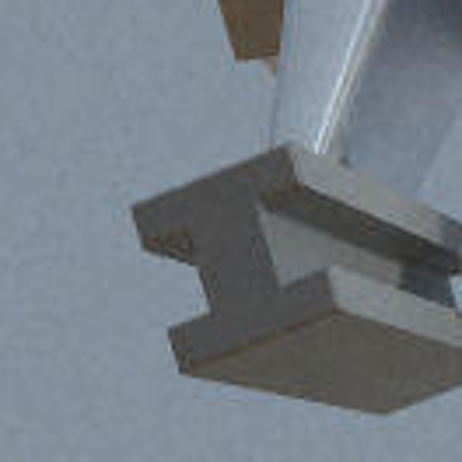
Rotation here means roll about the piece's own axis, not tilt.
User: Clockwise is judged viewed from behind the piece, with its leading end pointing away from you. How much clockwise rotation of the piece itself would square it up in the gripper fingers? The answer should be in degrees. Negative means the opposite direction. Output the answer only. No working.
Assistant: -15
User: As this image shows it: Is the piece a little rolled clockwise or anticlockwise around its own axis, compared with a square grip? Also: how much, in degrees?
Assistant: 15 degrees anticlockwise
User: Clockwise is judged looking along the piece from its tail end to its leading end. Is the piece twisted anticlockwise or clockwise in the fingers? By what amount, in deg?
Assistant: 15 degrees clockwise
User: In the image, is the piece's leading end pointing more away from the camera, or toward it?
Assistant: toward
